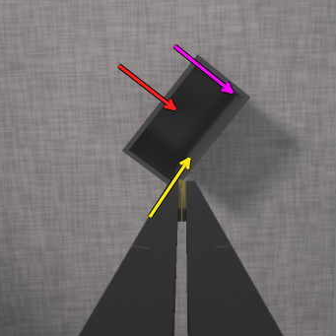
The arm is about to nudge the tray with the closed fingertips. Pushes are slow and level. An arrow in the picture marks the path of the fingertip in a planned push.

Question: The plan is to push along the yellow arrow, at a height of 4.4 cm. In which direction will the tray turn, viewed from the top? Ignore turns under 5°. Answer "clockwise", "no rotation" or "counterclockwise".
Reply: counterclockwise
